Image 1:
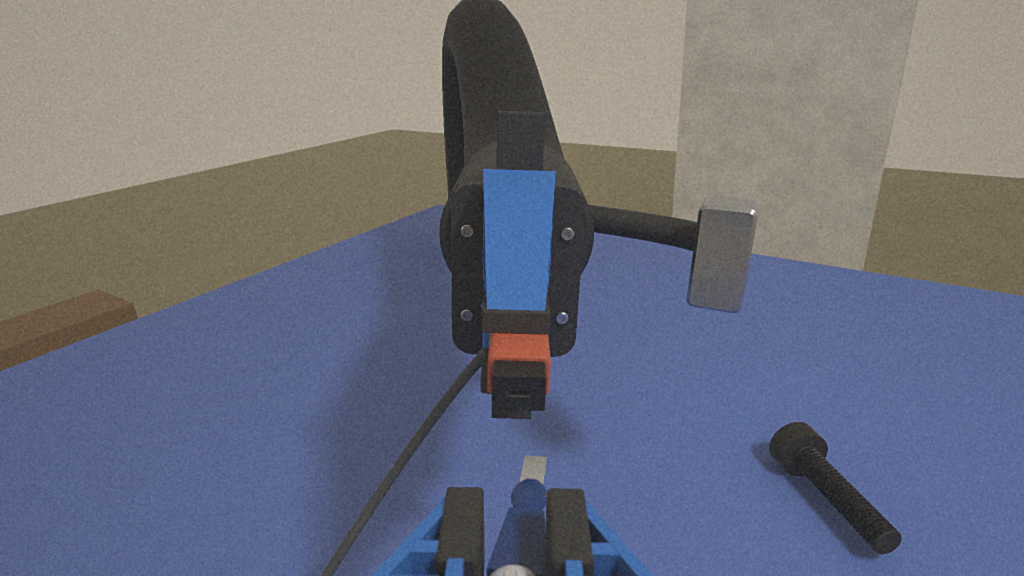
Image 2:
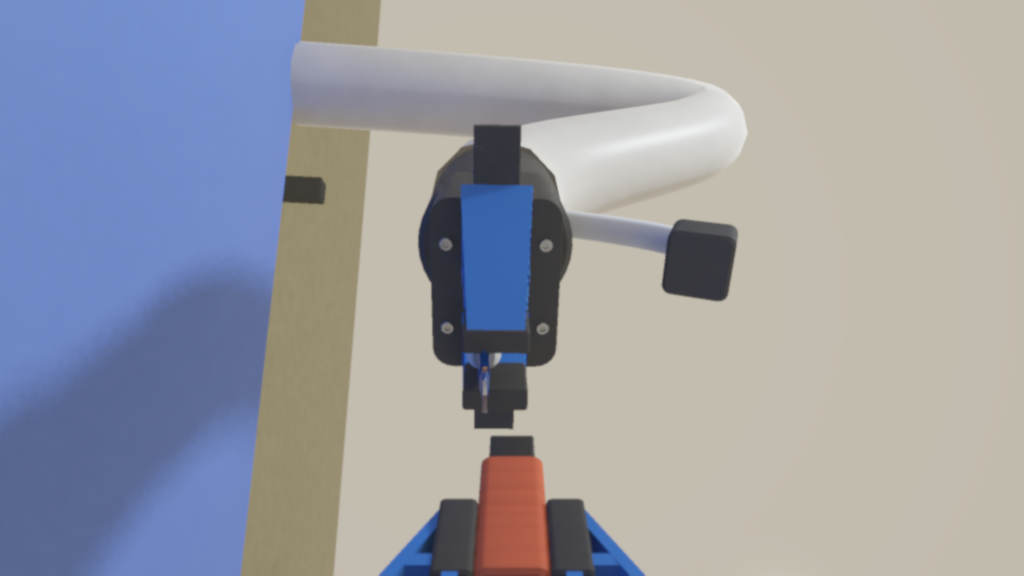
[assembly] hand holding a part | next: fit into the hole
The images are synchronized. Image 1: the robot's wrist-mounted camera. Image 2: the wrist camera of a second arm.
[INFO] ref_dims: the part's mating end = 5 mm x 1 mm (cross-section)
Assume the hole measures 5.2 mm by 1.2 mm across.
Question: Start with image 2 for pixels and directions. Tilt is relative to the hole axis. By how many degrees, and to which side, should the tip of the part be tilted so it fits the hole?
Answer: 3° to the left
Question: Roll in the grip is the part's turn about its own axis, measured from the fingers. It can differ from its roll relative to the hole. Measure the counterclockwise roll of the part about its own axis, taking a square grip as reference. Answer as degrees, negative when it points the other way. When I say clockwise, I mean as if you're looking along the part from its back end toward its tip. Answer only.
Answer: 0
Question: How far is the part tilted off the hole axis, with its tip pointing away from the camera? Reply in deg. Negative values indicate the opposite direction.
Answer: -7
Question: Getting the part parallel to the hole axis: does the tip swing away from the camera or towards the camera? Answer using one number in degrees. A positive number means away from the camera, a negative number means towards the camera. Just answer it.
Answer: 7
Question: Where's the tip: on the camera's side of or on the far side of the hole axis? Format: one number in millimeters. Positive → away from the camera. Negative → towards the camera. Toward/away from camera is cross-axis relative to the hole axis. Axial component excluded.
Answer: -3.8
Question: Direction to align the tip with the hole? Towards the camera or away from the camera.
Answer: Away
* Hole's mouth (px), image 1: [518, 393]
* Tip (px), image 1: [535, 457]
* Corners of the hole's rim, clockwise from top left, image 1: [508, 391], [529, 392], [529, 396], [508, 395]
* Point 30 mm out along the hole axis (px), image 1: [518, 470]
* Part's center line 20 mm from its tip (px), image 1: [525, 523]
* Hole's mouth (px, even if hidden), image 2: [512, 461]
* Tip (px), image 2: [484, 404]
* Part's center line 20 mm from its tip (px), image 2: [484, 373]
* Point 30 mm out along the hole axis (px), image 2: [512, 390]
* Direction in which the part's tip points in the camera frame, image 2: [0.05, 0.24, -0.97]
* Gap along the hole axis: 16.7 mm
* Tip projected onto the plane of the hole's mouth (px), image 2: [481, 445]
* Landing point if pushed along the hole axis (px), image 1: [534, 417]
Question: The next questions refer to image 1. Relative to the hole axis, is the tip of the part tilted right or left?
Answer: Right
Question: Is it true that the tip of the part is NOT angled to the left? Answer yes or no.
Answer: yes
